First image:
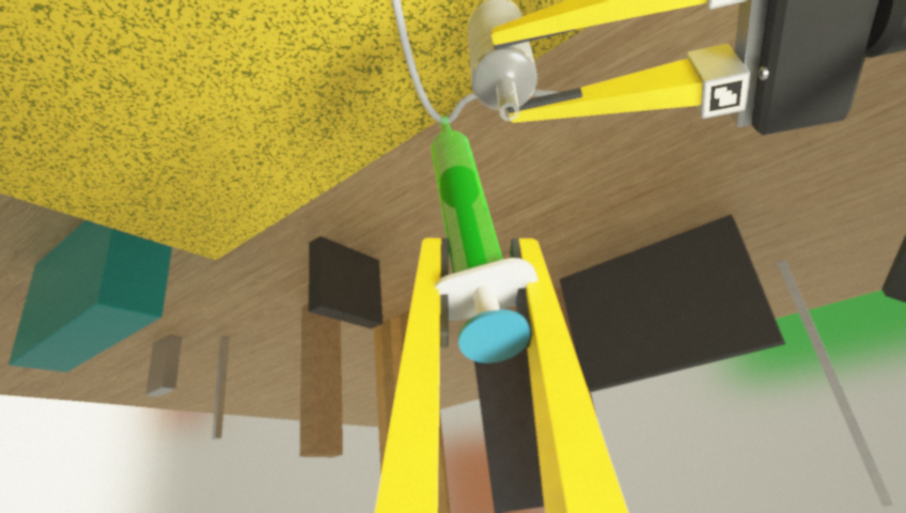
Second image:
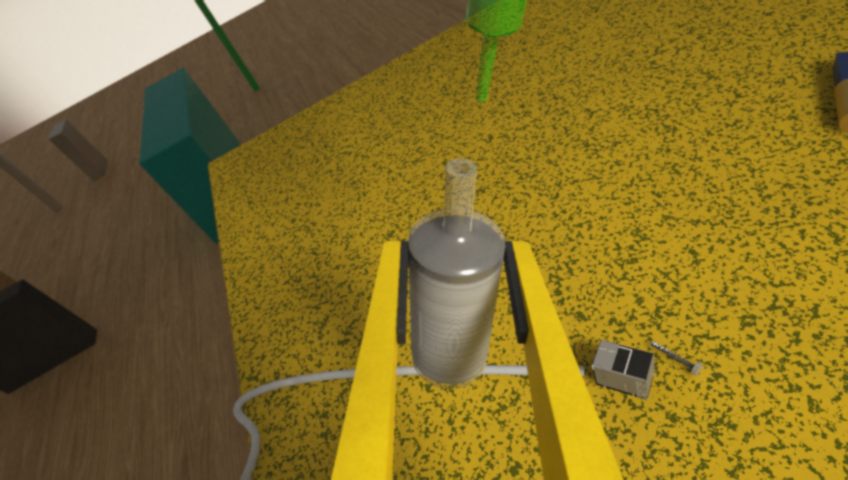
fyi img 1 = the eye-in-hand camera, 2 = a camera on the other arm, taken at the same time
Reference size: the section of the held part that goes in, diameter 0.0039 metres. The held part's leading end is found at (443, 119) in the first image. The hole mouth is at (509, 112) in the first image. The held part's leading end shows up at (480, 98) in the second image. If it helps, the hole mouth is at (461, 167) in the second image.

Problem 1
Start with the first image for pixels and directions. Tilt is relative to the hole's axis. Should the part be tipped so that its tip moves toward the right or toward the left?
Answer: Its tip should move toward the right.
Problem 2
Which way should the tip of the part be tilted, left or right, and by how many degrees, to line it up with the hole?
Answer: Right, 7 degrees
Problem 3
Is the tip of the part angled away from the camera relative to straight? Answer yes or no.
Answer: yes
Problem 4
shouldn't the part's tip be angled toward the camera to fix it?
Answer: yes
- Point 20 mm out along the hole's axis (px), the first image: (513, 140)
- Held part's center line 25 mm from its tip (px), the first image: (451, 151)
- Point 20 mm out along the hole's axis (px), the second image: (466, 93)
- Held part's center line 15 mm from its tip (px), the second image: (489, 48)
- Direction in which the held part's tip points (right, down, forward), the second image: [-0.05, 0.61, 0.79]
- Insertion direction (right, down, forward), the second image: [0.00, 0.71, 0.71]
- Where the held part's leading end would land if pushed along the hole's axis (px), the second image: (479, 115)
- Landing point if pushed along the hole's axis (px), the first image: (443, 112)
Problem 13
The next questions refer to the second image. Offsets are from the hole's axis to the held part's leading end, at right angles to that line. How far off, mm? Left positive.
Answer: -3.7 mm
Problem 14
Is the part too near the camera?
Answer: No
